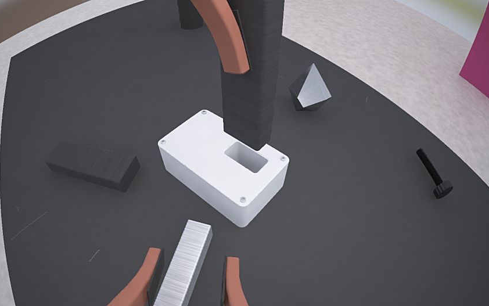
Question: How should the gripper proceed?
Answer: It's lined up and straight, so slide it straight in.

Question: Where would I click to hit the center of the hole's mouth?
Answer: [245, 155]

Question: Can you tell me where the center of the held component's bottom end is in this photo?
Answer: [246, 134]

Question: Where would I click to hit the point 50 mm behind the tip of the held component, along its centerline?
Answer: [248, 81]

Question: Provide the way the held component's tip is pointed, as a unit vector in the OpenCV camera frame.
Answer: [0.05, 0.60, 0.80]

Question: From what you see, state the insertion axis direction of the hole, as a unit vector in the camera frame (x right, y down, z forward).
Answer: [0.05, 0.60, 0.80]

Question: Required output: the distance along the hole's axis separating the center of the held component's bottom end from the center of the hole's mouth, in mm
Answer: 25.6 mm

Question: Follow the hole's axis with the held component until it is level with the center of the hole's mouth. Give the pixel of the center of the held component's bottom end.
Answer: [245, 155]
